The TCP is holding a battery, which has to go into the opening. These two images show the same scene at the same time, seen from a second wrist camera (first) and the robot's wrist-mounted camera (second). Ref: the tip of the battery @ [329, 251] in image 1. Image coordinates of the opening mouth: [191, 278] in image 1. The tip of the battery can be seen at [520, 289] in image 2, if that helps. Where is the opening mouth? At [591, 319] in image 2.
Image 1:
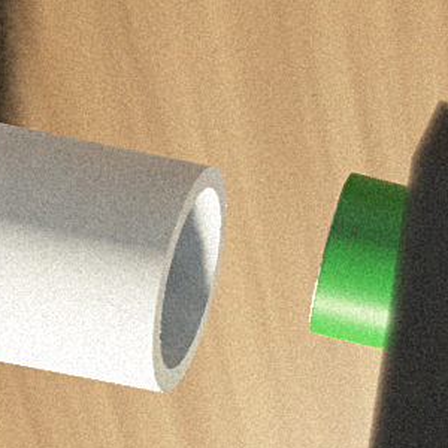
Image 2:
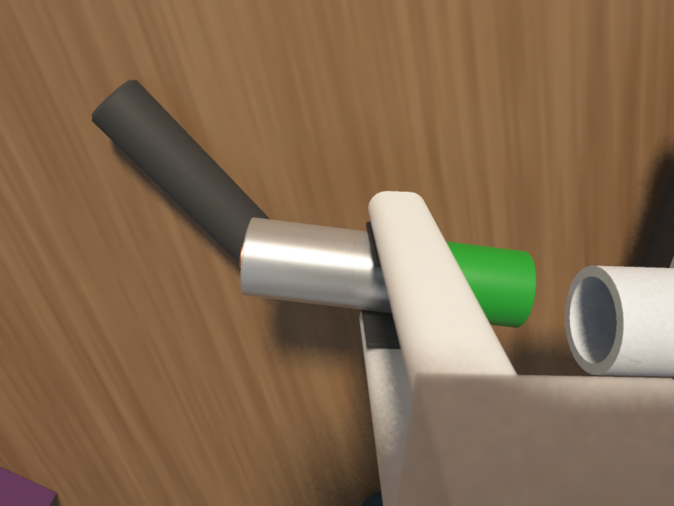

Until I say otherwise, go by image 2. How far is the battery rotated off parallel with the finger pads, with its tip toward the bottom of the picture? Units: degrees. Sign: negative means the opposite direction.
+4
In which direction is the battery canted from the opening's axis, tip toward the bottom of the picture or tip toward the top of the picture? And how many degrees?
5° down
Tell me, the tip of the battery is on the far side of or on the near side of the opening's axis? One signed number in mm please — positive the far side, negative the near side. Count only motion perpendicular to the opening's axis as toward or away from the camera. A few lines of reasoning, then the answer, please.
Image 2: tip at [520, 289], opening at [591, 319]
Image 1: tip at [329, 251], opening at [191, 278]
Let g be the gap along the axis, d the offset away from image 2's camera, and s the offset downward in image 2
s ≈ -6.3 mm
In image 2 it looks 14.8 mm out along the axis: 0.87 g + 0.48 d + 0.01 s = 14.8
In image 1 it looks -5.9 mm across the axis (down is positive): -0.87 d - 0.5 s = -5.9
Solving: g = 11.3 mm, d = 10.4 mm
Answer: +10.4
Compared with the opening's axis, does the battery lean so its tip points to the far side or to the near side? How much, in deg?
1° to the near side
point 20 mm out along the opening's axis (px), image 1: [386, 317]
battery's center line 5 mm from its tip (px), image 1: [374, 262]
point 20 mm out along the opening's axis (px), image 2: [500, 317]
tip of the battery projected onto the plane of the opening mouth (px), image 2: [567, 290]
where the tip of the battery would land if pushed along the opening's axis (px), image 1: [226, 230]
